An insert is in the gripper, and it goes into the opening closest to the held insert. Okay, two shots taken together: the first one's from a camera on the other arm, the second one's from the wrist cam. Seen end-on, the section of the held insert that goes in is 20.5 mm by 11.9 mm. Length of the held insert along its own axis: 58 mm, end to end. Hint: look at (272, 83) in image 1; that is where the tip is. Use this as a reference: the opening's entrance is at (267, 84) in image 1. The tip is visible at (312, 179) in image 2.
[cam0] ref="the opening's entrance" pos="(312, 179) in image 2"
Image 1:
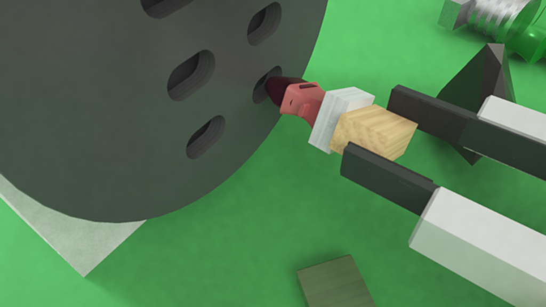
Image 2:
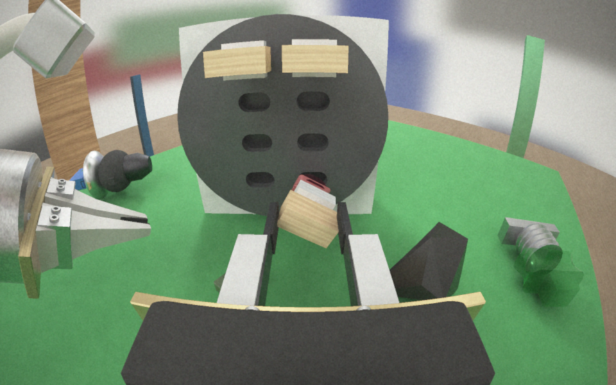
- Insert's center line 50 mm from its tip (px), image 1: (377, 136)
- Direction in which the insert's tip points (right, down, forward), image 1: [-0.76, -0.47, 0.45]
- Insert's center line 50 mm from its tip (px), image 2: (308, 219)
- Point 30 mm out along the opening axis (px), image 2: (313, 201)
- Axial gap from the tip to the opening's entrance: 3 mm
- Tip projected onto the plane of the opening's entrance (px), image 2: (312, 177)
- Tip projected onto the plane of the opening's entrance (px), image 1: (267, 81)

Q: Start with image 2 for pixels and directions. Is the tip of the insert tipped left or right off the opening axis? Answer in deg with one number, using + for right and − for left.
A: +3.8

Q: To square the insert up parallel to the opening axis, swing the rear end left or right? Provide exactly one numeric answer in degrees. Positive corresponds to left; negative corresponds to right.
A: -3.8

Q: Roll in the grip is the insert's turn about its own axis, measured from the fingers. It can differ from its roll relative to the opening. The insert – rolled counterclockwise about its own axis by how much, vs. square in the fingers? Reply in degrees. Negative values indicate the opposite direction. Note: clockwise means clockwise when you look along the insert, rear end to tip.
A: -27.4

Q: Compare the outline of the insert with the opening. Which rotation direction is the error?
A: Clockwise

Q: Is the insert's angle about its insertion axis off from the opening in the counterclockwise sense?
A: No.

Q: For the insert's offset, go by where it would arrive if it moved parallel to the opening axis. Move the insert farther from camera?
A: Yes

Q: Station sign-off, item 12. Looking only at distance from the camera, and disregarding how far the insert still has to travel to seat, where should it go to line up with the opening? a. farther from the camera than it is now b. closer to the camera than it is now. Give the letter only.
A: a

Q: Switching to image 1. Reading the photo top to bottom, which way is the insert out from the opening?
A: Toward the top

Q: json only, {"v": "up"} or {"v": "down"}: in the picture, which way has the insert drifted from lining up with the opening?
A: {"v": "up"}
